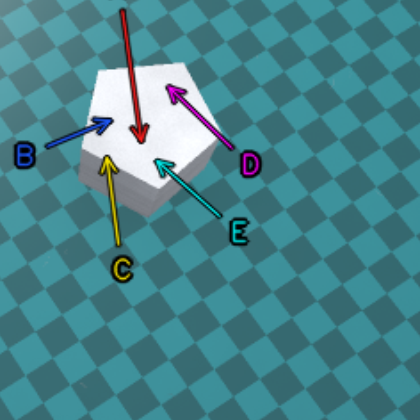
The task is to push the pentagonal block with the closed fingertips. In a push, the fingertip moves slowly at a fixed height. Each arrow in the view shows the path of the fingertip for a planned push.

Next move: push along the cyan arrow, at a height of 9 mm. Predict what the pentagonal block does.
It slides along with almost no turn.
